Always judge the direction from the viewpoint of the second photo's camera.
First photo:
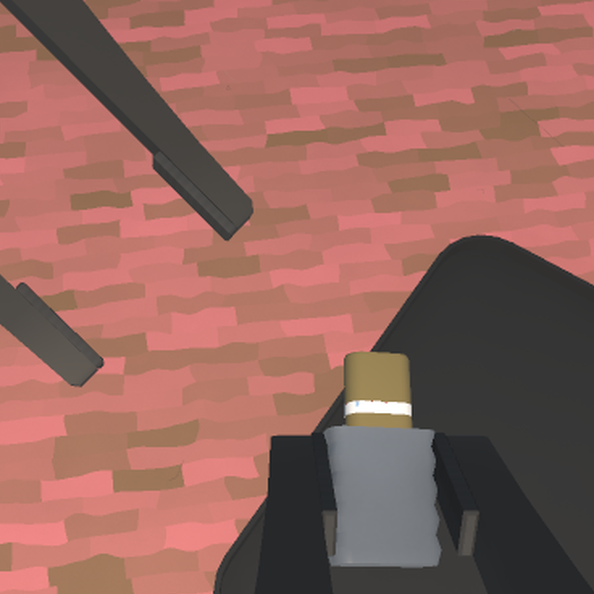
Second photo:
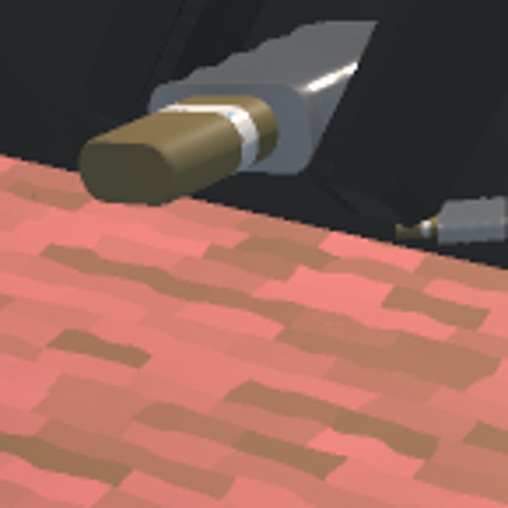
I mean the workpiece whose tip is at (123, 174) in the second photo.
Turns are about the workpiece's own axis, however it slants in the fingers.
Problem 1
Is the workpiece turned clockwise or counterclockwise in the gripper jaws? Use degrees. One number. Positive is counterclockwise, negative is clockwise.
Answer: 11
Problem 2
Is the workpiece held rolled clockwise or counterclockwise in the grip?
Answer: Counterclockwise
